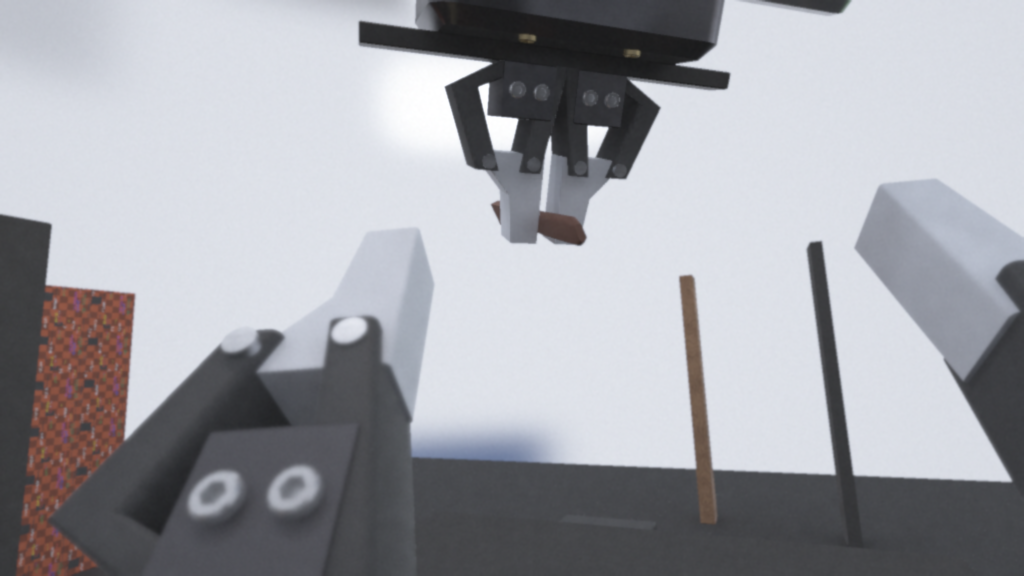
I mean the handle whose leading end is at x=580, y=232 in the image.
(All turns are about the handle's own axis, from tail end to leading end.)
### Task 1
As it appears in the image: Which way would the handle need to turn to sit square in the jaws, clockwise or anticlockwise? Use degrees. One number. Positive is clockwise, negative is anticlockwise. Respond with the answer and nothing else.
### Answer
29
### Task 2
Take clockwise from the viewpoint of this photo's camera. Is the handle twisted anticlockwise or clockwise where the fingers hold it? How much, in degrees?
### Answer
anticlockwise, 29 degrees
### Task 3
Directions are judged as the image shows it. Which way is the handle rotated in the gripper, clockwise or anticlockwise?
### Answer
anticlockwise
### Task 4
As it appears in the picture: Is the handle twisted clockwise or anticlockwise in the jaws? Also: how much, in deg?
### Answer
anticlockwise, 29 degrees
